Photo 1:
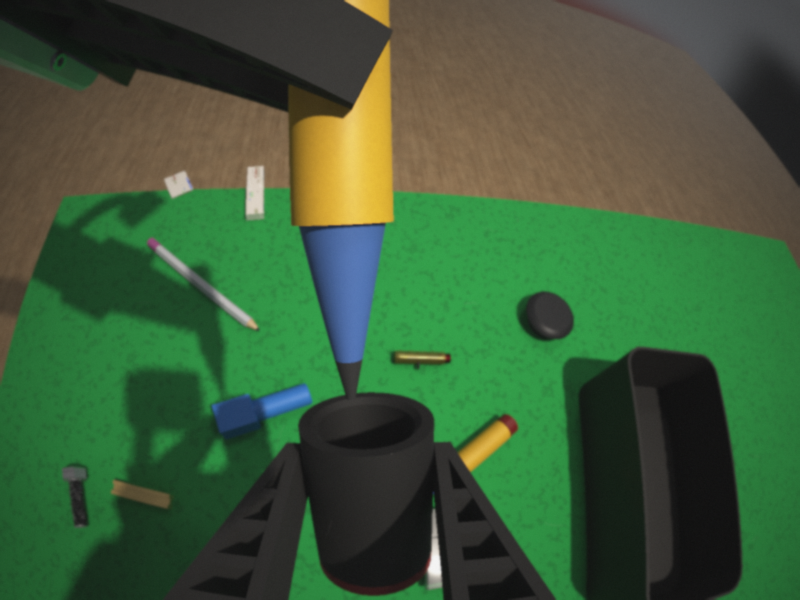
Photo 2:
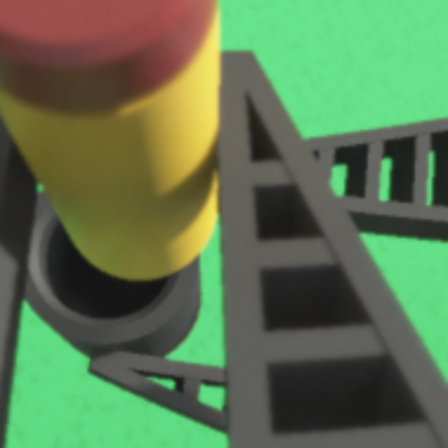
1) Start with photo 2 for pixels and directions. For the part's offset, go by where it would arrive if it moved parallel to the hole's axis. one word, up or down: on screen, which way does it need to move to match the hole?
up
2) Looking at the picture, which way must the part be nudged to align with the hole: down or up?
Up
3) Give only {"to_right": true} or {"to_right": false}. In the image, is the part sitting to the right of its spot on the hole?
{"to_right": true}
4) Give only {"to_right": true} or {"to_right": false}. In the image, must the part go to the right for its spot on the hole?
{"to_right": false}
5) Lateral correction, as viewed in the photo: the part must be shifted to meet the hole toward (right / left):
Left
